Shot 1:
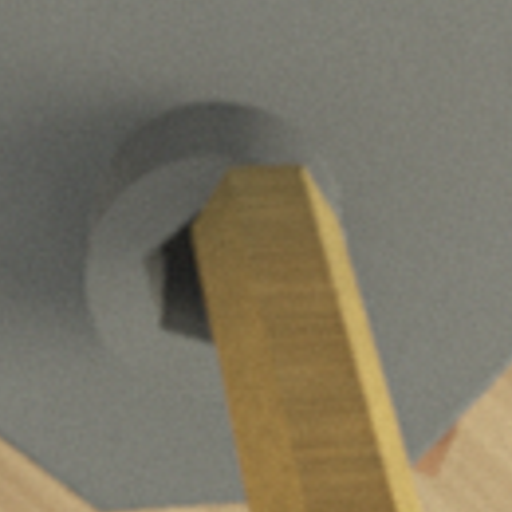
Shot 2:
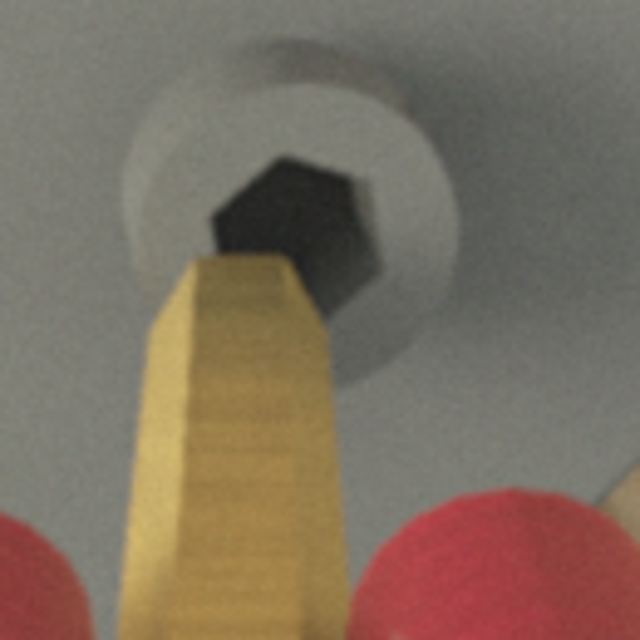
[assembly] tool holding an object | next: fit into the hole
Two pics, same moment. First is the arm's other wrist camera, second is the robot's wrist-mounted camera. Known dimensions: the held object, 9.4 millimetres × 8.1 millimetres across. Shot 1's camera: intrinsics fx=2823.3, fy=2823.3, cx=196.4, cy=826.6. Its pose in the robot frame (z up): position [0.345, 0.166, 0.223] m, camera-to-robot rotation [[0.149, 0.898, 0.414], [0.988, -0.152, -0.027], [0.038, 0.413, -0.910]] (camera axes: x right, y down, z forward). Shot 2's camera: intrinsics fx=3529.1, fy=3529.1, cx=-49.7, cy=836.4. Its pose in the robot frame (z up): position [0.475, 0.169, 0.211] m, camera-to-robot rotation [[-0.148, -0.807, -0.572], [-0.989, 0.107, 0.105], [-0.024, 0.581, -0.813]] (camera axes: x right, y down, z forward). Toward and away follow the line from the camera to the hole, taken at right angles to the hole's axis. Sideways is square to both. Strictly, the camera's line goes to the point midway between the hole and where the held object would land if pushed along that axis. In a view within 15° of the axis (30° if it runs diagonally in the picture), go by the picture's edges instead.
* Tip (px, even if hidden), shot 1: [263, 220]
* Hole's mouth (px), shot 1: [216, 281]
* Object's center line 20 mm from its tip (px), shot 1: [301, 373]
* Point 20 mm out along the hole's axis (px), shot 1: [213, 414]
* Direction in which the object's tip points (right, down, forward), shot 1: [-0.09, -0.62, 0.78]
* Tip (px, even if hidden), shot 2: [238, 329]
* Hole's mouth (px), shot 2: [297, 243]
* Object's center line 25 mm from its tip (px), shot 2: [237, 453]
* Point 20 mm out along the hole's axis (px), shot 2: [345, 364]
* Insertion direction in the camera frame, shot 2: [-0.03, -0.44, 0.90]
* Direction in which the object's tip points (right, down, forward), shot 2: [0.08, -0.37, 0.93]
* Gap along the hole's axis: 1 mm
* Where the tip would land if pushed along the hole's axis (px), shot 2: [237, 326]
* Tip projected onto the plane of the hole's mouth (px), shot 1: [263, 216]

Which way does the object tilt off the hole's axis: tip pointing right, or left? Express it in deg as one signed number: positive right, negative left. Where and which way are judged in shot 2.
+4

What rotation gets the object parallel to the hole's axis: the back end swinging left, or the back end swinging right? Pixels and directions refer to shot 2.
Right

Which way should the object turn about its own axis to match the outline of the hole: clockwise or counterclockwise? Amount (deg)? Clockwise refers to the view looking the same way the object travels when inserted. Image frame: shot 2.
Clockwise, 19 degrees

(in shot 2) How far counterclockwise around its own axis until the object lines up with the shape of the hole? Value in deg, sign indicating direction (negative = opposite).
-19

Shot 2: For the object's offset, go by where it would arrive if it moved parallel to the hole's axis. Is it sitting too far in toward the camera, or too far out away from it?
Too far out away from it

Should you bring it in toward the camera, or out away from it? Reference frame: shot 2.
In toward the camera

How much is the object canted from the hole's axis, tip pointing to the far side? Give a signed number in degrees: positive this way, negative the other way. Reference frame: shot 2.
+7

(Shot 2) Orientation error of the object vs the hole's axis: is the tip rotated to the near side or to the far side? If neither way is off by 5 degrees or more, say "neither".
Far side

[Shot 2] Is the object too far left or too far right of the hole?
left

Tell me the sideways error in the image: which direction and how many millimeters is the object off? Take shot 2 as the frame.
Left, 4 mm
